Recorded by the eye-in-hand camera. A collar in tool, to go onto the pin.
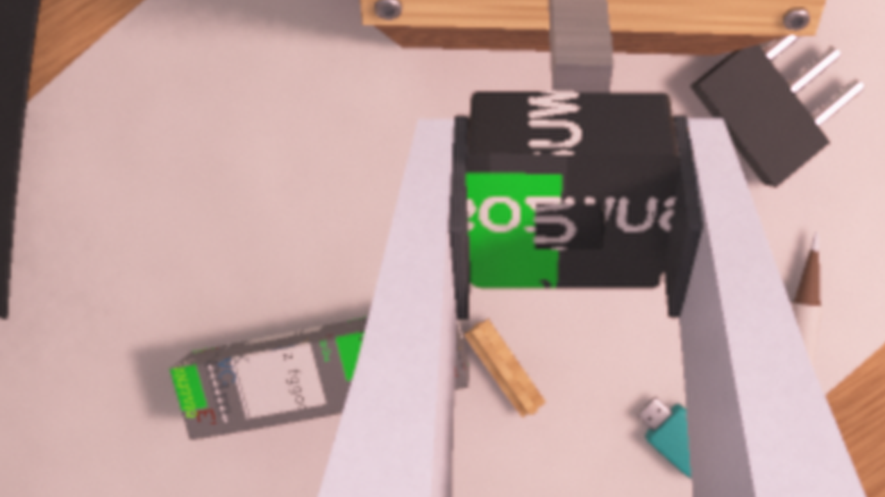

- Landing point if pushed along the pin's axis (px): (563, 84)
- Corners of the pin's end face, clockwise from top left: (555, 63), (613, 64), (608, 104), (552, 103)
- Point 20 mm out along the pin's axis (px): (591, 227)

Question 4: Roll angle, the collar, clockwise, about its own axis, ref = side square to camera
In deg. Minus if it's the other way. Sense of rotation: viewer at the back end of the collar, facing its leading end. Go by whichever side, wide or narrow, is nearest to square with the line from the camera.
3.7

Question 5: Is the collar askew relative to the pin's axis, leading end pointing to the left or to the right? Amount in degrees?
0.3 deg right
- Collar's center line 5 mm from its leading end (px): (568, 195)

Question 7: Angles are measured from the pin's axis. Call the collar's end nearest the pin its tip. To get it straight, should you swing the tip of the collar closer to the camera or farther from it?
closer
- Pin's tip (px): (582, 84)
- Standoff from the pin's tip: 11 mm
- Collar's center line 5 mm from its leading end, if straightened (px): (569, 199)
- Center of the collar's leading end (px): (567, 161)
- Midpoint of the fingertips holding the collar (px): (567, 165)
